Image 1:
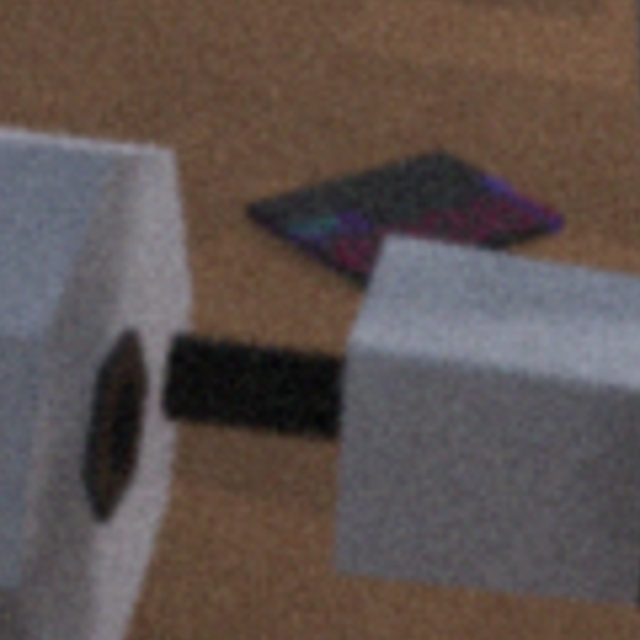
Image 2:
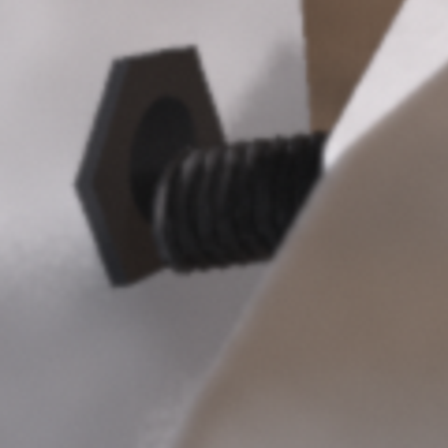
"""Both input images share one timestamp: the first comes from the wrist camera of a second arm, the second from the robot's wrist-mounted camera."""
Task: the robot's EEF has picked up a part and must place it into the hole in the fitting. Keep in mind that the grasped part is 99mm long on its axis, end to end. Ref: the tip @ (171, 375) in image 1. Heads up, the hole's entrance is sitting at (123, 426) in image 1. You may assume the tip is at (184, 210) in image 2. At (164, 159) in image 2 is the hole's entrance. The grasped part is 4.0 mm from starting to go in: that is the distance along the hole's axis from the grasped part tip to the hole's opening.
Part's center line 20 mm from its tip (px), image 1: (410, 408)
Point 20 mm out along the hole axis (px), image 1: (356, 464)
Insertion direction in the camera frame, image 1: [-0.93, -0.16, 0.33]
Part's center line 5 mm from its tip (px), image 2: (259, 200)
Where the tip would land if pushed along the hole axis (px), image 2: (123, 216)
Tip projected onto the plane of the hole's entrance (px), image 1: (124, 368)
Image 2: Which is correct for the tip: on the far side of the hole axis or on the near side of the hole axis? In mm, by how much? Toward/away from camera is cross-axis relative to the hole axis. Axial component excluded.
4.4 mm to the near side
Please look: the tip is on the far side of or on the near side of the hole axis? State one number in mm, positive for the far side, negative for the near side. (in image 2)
-4.4
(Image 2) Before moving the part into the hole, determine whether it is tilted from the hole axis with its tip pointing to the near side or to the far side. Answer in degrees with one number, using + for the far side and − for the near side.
1.3
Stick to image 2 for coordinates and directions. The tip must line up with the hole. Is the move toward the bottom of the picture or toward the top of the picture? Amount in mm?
3.4 mm up
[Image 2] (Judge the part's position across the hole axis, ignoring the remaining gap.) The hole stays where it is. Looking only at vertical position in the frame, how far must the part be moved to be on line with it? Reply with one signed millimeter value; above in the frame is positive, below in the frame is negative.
+3.4 mm
